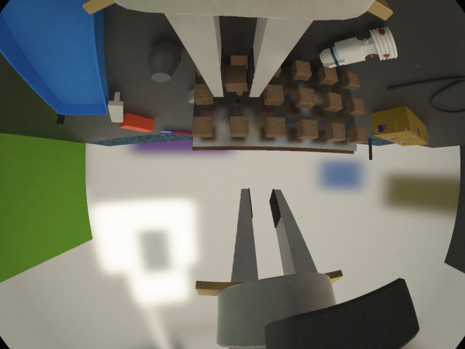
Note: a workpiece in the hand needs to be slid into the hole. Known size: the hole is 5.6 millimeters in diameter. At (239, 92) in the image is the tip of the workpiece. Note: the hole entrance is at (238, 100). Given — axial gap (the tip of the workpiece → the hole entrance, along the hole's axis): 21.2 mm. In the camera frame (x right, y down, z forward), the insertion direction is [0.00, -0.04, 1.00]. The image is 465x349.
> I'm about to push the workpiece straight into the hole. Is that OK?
Not yet. Tilt the workpiece's back end 7° right, pivoting on its tip. Shift the workpiece 0.5 mm left and 1.4 mm to the far side. Then push it straight in.
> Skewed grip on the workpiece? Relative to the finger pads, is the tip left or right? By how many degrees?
right, 7°
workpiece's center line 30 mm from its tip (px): (235, 75)
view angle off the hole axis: 22°
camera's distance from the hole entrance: 16.6 cm
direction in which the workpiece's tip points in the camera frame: [0.12, -0.04, 0.99]
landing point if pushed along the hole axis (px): (238, 102)
